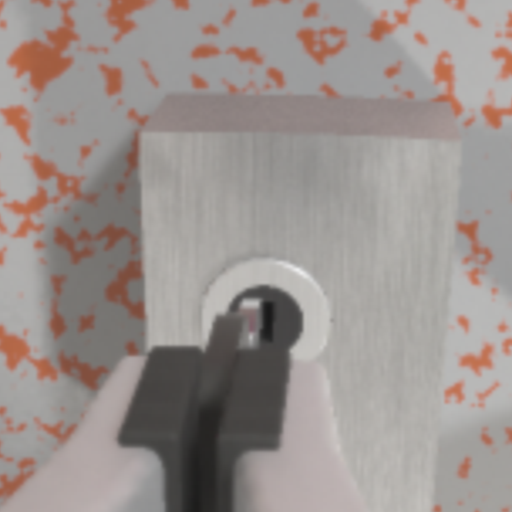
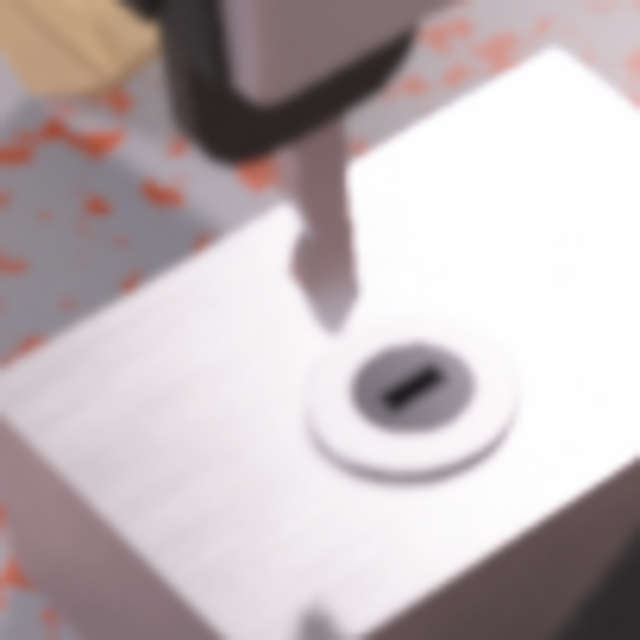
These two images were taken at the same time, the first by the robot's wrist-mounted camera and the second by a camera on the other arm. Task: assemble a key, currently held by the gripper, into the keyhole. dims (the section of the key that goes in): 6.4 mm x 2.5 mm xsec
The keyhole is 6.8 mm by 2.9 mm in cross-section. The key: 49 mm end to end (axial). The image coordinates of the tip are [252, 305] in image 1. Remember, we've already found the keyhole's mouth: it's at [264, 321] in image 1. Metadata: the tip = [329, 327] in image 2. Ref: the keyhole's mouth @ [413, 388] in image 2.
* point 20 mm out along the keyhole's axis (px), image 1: [254, 375]
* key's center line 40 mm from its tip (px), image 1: [224, 435]
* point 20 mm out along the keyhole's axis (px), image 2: [399, 243]
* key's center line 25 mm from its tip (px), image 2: [305, 129]
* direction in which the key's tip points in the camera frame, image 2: [-0.06, 0.69, 0.72]
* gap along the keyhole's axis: 15.4 mm
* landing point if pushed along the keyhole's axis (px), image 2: [343, 438]
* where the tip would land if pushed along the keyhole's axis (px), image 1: [261, 269]
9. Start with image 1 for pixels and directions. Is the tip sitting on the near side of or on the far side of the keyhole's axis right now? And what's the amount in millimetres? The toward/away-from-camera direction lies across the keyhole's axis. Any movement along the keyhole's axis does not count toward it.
near side, 8.6 mm
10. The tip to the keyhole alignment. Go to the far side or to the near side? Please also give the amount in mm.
far side, 8.6 mm
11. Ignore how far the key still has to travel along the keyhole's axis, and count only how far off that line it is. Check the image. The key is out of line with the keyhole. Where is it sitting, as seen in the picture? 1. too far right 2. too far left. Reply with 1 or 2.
2
